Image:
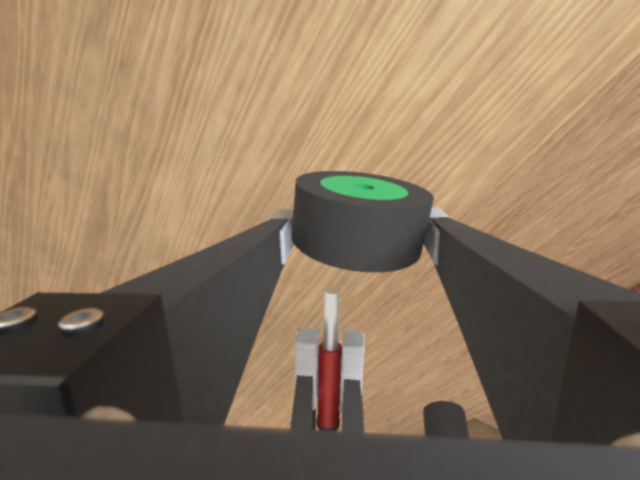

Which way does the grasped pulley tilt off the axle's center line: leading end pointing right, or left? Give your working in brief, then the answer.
Leading end at [355, 243]
20 mm back along its center line: [363, 191]
If it were straight, that would be at [358, 190]
The difference has a component of 4.9 px right
At about 2.81 px/mm, that's 4.9 / 2.81 = 1.7 mm
Its back end leans asin(1.7 / 20) = 5° that way, so its leading end points left
Final answer: Left

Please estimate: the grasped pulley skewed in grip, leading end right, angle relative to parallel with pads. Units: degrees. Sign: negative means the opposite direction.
-8

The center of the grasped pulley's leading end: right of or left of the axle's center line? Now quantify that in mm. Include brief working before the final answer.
Leading end at [355, 243], axle at [332, 290]
Gap along the axis ≈ 20.1 mm
Pushed straight on, it lands at [353, 291]
Its miss has a component of 21.0 px right
Scale that way ≈ 2.54 px/mm
Offset = 21.0 / 2.54 = 8.3 mm
Final answer: Right, 8.3 mm

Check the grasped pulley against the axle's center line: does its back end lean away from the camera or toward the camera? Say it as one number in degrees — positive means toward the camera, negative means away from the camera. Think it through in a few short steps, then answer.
Leading end at [355, 243]
20 mm back along its center line: [363, 191]
If it were straight, that would be at [358, 190]
The difference has a component of 0.5 px toward the camera
At about 0.58 px/mm, that's 0.5 / 0.58 = 0.9 mm
Its back end leans asin(0.9 / 20) = 3° that way, so its leading end points away from the camera
Final answer: +3
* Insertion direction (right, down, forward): [-0.02, 0.94, 0.33]
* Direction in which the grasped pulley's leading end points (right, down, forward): [-0.10, 0.92, 0.38]
